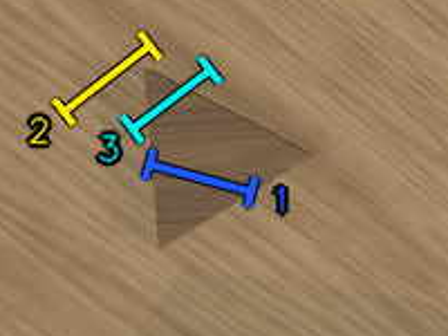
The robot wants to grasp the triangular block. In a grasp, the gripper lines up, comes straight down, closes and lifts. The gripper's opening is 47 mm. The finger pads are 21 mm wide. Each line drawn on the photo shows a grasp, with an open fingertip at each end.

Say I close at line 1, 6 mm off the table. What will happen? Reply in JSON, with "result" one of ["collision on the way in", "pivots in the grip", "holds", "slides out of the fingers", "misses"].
{"result": "collision on the way in"}
